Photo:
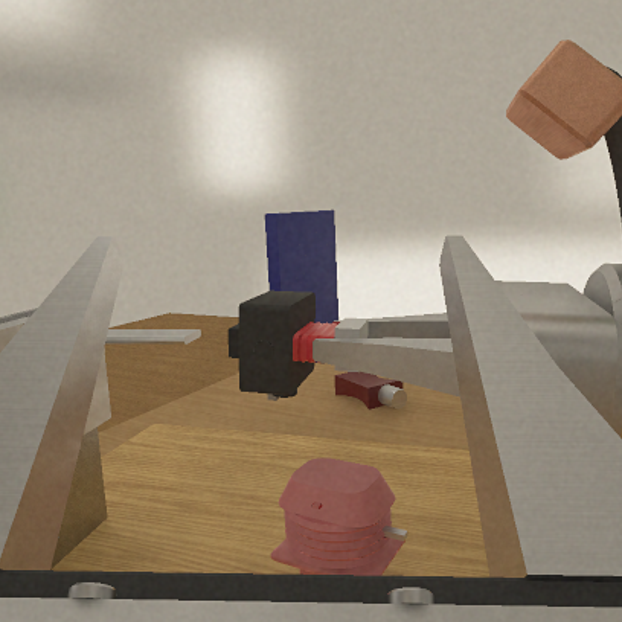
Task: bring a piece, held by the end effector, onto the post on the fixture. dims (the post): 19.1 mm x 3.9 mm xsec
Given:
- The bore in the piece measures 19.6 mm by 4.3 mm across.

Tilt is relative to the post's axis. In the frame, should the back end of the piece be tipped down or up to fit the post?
up
